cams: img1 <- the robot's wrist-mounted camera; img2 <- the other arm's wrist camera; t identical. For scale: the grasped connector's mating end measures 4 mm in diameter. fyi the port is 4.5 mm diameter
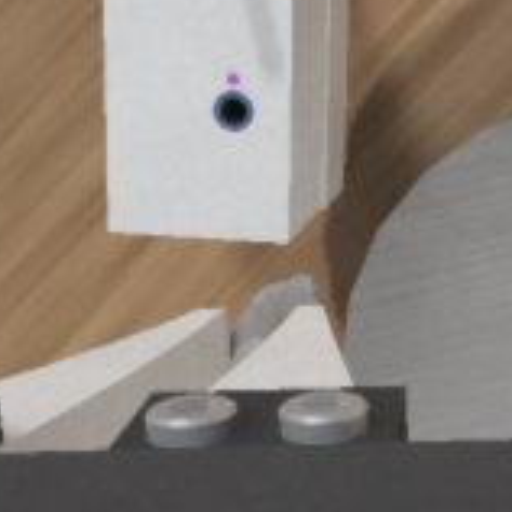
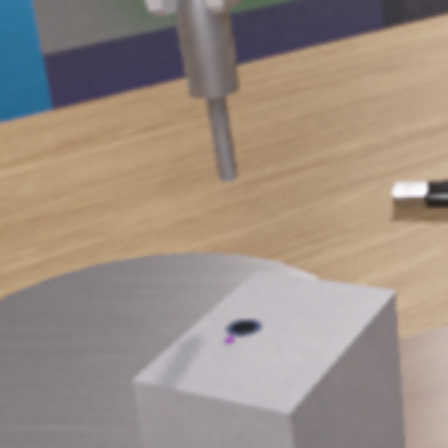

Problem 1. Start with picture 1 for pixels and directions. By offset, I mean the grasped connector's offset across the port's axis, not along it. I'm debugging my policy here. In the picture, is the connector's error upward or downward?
Downward
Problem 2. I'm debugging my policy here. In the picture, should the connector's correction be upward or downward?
Upward
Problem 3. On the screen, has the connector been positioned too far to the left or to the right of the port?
It has been positioned too far to the right.
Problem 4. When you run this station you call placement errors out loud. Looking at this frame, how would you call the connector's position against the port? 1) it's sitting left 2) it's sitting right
2
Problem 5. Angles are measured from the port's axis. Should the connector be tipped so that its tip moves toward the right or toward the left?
Its tip should move toward the right.
